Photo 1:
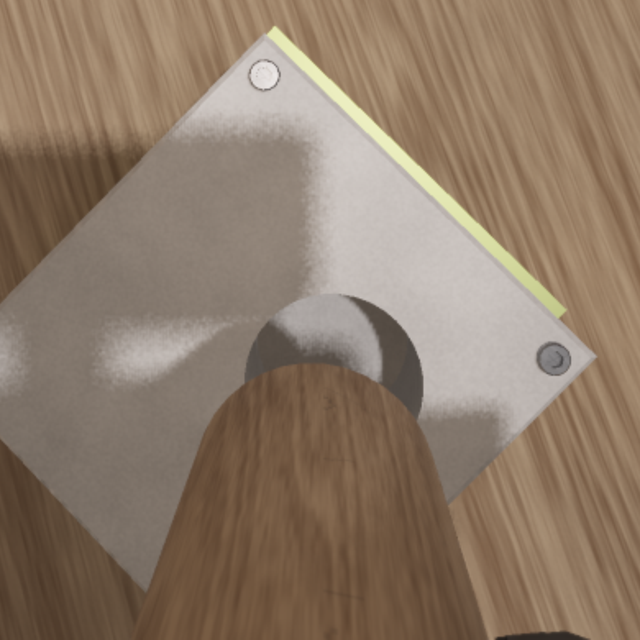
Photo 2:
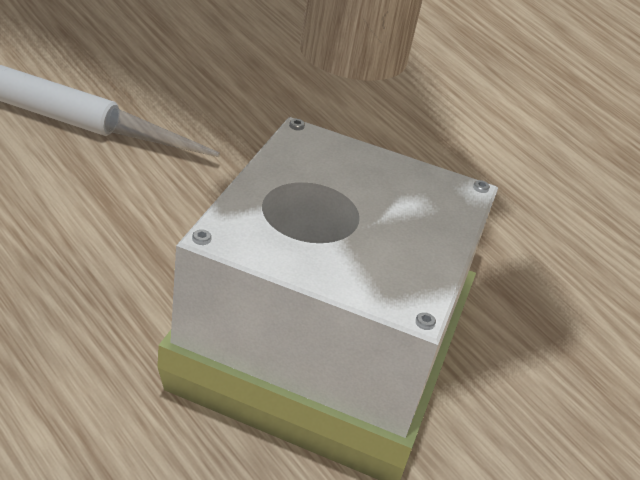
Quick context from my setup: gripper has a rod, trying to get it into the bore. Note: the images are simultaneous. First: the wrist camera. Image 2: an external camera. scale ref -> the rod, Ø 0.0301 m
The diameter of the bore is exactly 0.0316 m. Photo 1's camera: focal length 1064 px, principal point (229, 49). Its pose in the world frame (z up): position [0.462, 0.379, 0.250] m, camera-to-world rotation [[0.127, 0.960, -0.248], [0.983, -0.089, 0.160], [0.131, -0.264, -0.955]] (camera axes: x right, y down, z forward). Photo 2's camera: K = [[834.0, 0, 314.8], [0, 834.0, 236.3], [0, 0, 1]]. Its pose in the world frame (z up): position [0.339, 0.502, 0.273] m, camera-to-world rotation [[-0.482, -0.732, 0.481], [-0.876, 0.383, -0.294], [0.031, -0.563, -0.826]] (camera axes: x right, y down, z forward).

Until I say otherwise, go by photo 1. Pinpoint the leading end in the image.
(314, 486)

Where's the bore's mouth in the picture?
(333, 383)

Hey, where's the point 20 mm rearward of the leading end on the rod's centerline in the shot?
(312, 555)

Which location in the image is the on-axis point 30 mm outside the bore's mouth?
(335, 437)

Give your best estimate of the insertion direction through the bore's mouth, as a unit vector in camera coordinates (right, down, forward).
[0.09, 0.05, 1.00]

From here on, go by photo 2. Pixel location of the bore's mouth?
(311, 211)

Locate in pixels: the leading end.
(353, 53)

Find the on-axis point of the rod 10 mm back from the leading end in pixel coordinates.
(360, 19)

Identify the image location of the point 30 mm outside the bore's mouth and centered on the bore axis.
(325, 132)

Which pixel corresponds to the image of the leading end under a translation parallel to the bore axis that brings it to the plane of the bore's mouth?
(322, 215)

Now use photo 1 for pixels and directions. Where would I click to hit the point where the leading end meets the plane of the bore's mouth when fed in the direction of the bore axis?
(317, 369)

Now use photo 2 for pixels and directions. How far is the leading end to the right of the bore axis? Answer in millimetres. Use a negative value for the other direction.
+4

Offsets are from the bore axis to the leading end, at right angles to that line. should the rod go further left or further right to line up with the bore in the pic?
further left

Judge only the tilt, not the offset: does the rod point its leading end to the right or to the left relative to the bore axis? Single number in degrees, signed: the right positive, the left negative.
0.0

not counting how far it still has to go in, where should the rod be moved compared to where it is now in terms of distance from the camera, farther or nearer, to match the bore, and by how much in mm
farther, 1 mm

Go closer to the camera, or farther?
Farther.

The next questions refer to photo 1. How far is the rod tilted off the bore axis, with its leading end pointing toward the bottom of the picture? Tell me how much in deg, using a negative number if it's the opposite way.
0.0
